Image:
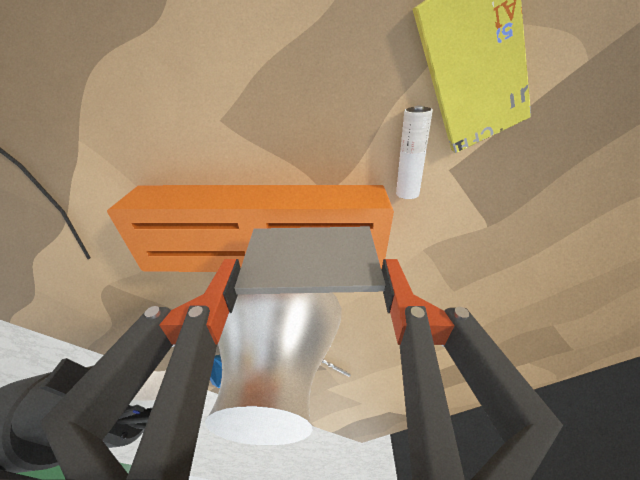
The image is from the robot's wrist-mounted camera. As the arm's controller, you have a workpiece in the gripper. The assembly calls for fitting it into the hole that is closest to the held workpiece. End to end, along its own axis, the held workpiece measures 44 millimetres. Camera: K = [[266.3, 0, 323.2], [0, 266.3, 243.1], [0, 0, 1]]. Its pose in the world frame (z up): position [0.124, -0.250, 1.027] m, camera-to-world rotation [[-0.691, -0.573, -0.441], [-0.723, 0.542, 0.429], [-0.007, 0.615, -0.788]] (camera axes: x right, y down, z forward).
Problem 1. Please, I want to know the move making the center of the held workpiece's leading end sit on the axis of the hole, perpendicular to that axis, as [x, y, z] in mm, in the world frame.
[-6.6, 0.4, 0.0]

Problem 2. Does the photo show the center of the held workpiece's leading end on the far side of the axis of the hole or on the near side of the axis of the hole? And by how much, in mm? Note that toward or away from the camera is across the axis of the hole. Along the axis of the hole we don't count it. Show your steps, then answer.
Leading end at (311, 230), hole at (320, 226)
Gap along the axis ≈ 11.4 mm
Pushed straight in, it lands at (312, 219)
Its miss has a component of 6.7 px to the near side
Scale that way ≈ 1.41 px/mm
Offset = 6.7 / 1.41 = 4.8 mm
Final answer: near side, 4.8 mm

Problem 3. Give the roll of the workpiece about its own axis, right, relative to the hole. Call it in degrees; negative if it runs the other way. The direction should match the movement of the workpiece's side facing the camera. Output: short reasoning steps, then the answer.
Across its leading end, its midline runs from (254, 231) to (369, 229)
Matched to the hole, that would run from (254, 231) to (369, 229)
So it's rolled about 0°
Final answer: 0

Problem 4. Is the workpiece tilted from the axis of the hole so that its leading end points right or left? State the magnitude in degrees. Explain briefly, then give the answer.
Leading end at (311, 230)
30 mm back along its center line: (311, 267)
If it were straight, that would be at (309, 267)
The difference has a component of 1.9 px right
At about 2.16 px/mm, that's 1.9 / 2.16 = 0.9 mm
Its rear end leans asin(0.9 / 30) = 2° that way, so its leading end points left
Final answer: left, 2°

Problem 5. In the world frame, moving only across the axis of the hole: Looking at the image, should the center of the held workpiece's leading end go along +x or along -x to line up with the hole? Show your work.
Move right ≈ 4.6 mm, along [-0.73, -0.68, 0.00]
Move to the far side ≈ 4.8 mm, along [-0.68, 0.73, 0.00]
x: 4.6 × -0.73 + 4.8 × -0.68 = -6.6 mm
Final answer: -x

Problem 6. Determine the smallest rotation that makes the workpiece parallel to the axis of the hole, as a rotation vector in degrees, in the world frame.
[-1, 1, 0]

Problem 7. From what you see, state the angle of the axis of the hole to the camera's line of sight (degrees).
34°

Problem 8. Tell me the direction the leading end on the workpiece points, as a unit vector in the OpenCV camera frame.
[-0.02, -0.62, 0.79]

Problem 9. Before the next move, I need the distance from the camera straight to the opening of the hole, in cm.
16.0 cm

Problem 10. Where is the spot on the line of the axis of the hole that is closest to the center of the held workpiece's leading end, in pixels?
(319, 237)

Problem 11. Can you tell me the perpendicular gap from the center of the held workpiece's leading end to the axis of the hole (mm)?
6.6 mm
